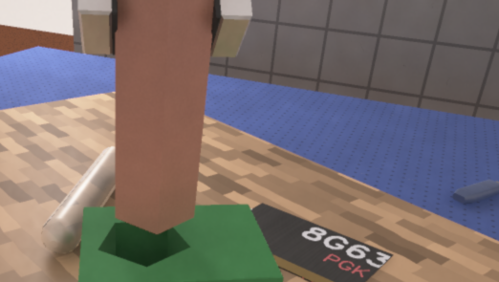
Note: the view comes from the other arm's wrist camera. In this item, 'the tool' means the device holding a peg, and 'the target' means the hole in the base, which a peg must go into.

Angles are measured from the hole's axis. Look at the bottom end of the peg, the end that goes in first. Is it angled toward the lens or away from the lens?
away
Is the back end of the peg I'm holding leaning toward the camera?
Yes.
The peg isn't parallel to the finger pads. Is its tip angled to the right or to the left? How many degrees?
Left, 1°
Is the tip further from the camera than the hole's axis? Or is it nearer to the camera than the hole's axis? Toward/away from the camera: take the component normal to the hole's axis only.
Further
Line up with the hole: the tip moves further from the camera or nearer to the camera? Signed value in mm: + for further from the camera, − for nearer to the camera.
-5
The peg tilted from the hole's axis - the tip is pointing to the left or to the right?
Left
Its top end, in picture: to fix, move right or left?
left
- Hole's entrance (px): (143, 240)
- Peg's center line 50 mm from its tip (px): (159, 95)
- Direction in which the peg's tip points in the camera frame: [-0.09, 0.81, 0.58]
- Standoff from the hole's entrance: 10 mm
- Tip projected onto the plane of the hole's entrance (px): (153, 234)
